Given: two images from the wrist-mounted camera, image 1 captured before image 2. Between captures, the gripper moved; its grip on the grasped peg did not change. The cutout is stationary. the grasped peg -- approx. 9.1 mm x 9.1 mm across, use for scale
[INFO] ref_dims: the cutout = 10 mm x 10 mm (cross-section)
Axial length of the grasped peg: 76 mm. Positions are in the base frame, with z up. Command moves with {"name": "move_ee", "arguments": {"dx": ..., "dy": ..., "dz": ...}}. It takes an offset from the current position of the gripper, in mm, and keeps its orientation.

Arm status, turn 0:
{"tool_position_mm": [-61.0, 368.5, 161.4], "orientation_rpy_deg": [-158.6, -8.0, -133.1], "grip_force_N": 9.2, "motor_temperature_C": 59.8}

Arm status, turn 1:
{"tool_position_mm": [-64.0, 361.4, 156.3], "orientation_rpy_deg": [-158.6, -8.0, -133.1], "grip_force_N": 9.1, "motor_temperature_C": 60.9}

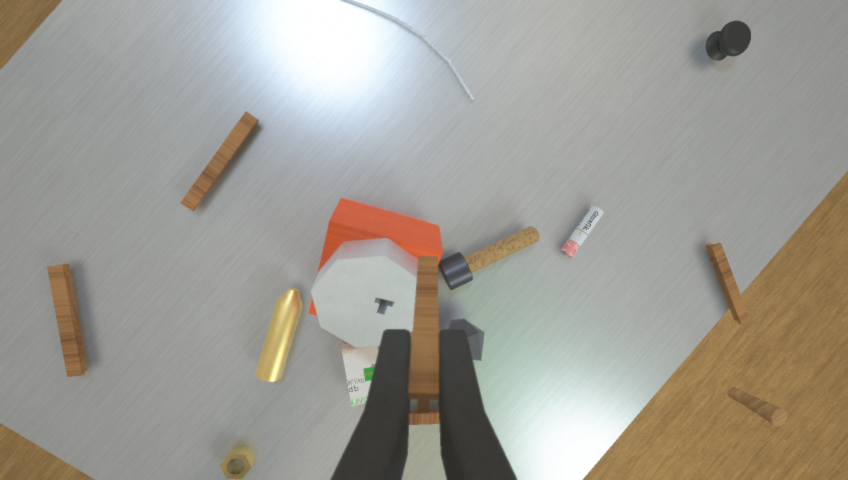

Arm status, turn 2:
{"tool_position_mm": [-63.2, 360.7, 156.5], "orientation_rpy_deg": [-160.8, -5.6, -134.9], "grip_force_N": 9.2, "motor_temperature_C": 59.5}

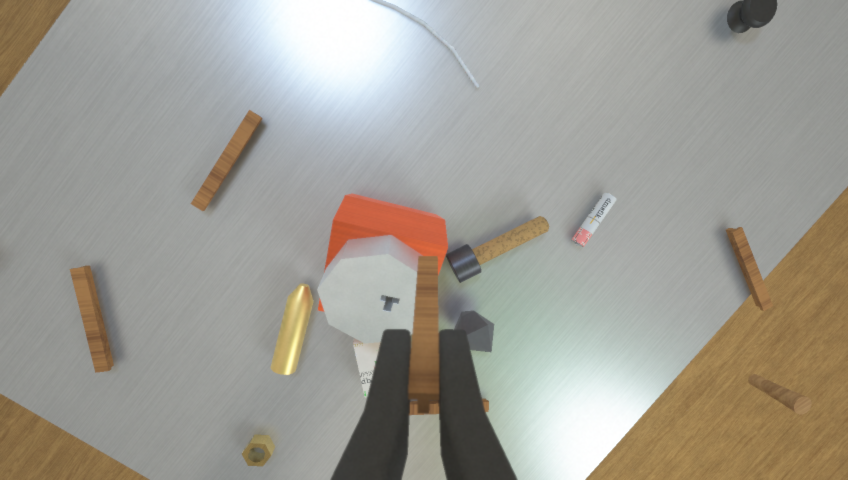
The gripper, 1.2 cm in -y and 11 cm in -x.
{"name": "move_ee", "arguments": {"dx": -110.0, "dy": -12.0, "dz": 0.0}}
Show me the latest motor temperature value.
59.5 C
